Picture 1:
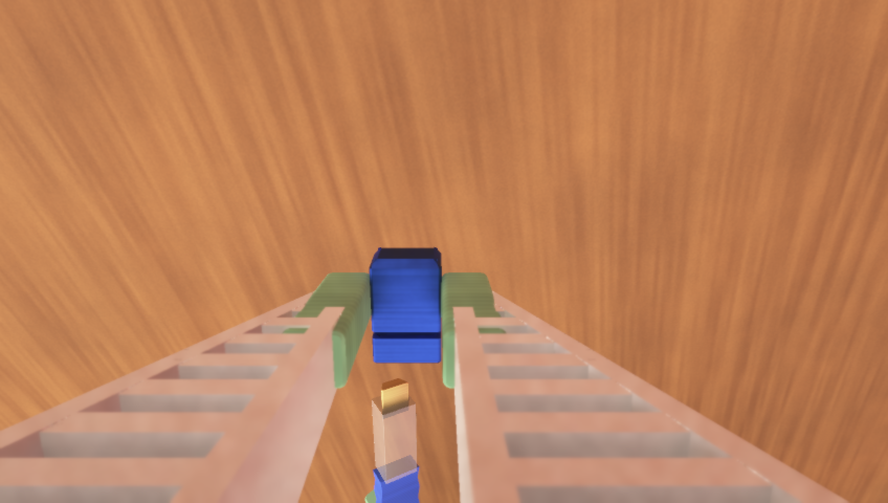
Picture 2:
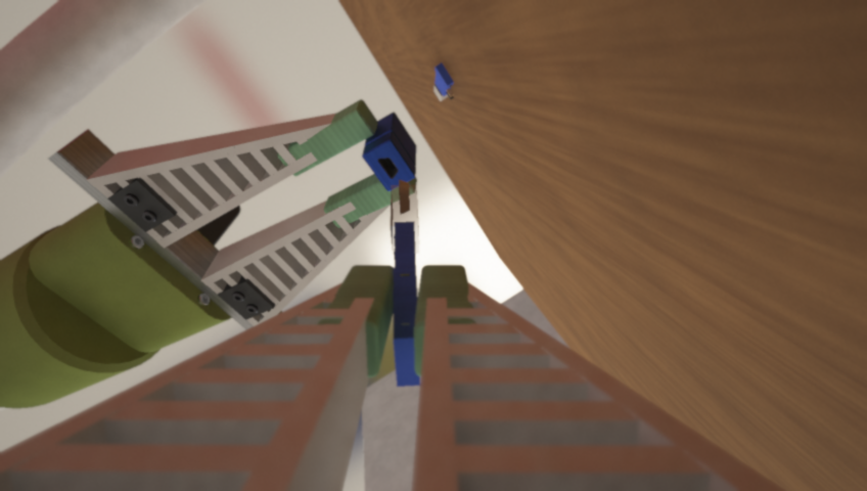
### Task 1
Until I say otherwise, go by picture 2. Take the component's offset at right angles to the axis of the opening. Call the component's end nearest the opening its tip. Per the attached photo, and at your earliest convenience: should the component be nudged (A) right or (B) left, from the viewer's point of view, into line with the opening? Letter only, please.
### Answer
B
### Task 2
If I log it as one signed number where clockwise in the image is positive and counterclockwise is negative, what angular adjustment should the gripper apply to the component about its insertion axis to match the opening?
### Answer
-29°
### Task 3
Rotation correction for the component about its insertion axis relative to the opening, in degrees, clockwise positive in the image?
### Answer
-29
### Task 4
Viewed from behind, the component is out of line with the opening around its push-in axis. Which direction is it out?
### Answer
Clockwise
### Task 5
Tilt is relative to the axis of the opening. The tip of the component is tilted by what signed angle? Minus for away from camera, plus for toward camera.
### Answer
-2°
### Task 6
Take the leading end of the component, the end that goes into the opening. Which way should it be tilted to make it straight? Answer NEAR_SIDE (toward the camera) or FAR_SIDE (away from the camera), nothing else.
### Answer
NEAR_SIDE
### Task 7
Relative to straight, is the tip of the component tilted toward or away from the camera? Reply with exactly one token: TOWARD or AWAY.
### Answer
AWAY
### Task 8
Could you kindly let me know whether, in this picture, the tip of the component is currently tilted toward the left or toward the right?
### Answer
The tip is tilted toward the left.
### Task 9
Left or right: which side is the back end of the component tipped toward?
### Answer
Right
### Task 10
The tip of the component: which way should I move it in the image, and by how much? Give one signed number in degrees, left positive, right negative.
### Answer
-2°
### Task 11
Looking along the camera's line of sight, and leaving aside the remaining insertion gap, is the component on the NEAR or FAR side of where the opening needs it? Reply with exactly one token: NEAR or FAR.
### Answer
FAR
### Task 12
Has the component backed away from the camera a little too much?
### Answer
Yes
